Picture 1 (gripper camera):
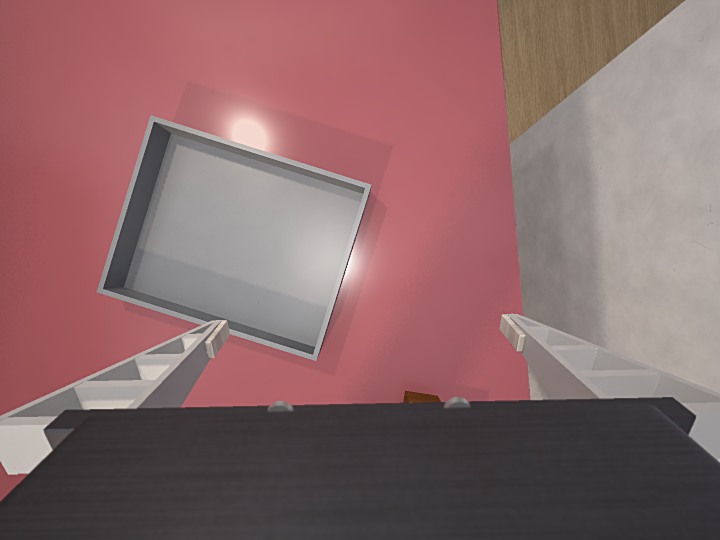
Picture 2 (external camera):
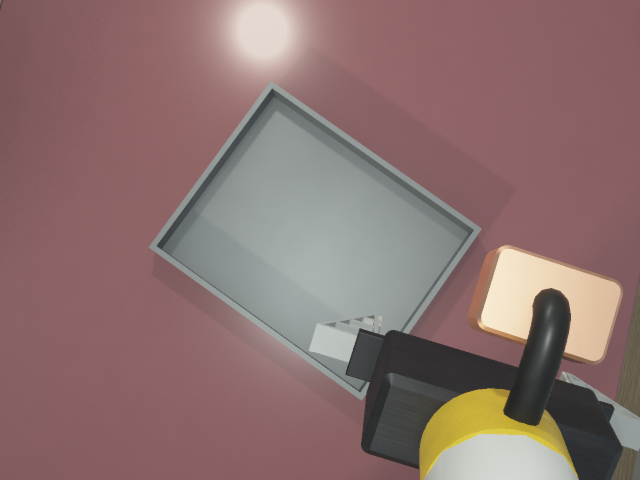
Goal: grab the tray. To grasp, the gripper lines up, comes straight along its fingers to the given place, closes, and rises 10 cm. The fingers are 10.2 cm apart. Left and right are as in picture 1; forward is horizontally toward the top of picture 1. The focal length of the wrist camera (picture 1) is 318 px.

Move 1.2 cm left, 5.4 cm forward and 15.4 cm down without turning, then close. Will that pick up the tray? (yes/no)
yes

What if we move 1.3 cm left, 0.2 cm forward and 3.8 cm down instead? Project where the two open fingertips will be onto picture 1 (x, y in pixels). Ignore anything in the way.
(235, 308) and (441, 304)

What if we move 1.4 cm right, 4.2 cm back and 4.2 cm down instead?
(290, 393) and (490, 389)
